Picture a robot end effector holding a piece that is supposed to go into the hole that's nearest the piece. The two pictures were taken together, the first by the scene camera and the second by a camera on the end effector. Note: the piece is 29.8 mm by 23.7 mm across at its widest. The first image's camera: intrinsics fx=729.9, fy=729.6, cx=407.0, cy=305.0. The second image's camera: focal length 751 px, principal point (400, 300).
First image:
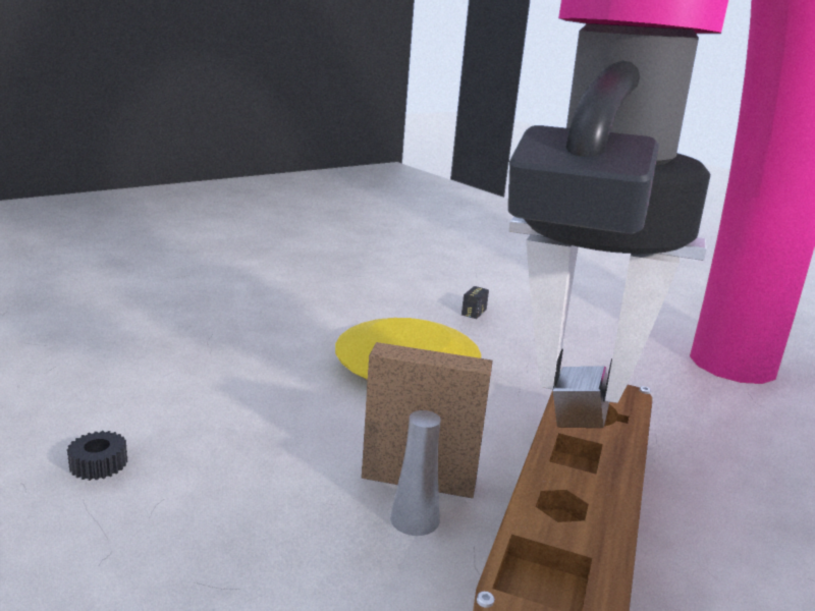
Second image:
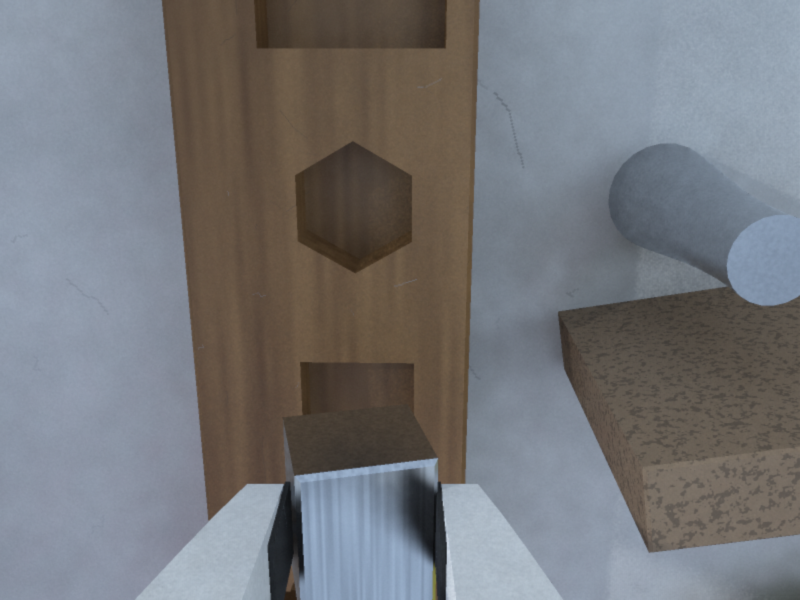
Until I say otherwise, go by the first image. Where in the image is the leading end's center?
(584, 415)

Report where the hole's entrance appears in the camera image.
(576, 452)

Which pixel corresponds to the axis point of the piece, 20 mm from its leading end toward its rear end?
(580, 381)

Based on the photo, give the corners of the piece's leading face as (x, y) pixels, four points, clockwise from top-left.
(567, 403), (607, 403), (602, 428), (559, 427)

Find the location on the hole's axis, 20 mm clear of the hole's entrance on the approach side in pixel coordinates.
(582, 421)

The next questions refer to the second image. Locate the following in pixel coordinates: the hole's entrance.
(358, 426)

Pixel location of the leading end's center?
(347, 477)

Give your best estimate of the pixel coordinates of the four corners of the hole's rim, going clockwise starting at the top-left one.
(300, 362), (414, 363), (413, 487), (305, 486)

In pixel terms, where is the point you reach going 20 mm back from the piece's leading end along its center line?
(367, 539)

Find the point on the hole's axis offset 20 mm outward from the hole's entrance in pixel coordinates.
(350, 472)

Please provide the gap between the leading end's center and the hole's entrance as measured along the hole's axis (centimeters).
2.49 cm

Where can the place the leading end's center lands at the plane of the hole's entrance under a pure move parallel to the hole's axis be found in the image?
(357, 419)

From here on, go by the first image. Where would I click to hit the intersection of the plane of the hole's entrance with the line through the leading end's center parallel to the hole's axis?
(576, 454)

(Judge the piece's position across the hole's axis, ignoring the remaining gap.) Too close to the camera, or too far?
Too close.

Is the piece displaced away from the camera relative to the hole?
No

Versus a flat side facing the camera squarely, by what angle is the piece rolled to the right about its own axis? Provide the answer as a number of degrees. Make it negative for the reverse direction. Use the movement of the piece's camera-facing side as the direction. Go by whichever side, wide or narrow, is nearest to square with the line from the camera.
-10

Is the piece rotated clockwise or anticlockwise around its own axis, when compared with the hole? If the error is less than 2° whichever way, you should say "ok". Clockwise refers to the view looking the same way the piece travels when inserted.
ok

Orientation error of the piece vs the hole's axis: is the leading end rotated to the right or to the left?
right

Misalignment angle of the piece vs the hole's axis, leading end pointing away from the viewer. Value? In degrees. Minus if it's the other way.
-1
